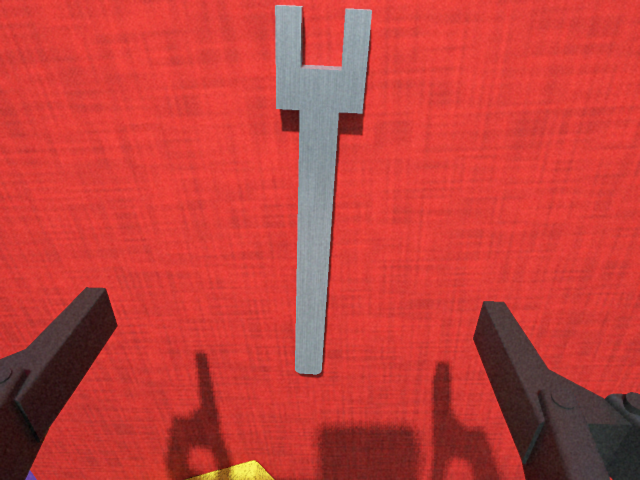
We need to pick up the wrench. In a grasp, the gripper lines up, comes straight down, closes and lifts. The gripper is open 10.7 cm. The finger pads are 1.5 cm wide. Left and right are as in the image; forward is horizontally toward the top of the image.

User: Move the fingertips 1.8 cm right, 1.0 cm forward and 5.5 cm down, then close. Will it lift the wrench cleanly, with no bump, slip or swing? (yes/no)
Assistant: yes

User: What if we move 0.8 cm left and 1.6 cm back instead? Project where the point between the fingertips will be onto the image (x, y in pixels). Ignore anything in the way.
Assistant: (270, 354)

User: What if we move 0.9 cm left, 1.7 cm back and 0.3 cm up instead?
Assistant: (266, 363)

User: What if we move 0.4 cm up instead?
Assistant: (291, 324)

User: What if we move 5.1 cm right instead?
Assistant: (471, 318)

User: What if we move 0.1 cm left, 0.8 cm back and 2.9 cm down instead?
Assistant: (298, 278)

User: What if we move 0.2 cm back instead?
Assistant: (293, 318)

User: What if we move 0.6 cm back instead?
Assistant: (293, 329)

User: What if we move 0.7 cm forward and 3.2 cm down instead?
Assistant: (300, 238)
